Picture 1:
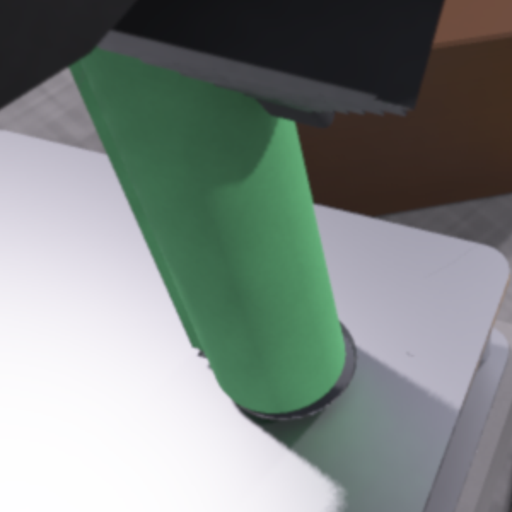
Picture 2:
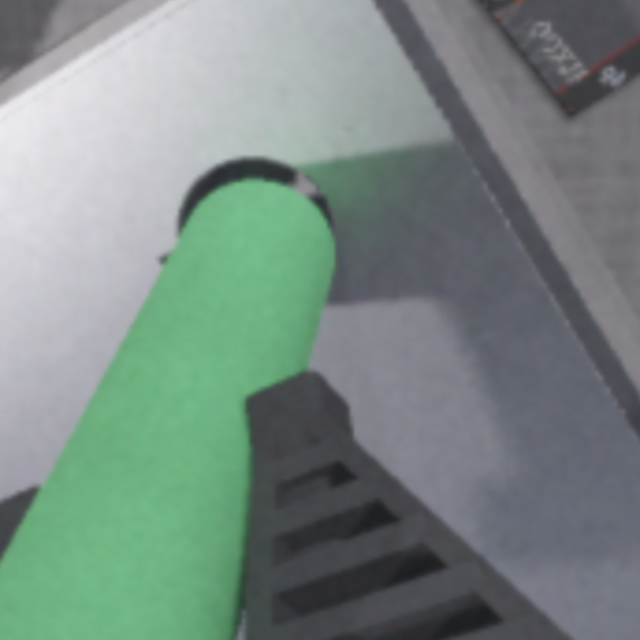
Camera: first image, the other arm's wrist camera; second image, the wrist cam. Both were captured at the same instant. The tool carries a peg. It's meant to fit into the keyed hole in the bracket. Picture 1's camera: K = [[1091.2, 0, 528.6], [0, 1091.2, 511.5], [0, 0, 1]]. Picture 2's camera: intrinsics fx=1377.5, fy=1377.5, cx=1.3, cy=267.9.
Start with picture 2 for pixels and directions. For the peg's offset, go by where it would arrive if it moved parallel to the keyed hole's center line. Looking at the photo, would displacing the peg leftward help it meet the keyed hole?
Yes

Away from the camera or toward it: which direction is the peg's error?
Away from the camera.

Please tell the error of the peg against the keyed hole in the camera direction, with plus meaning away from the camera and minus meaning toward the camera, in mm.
+1.1 mm
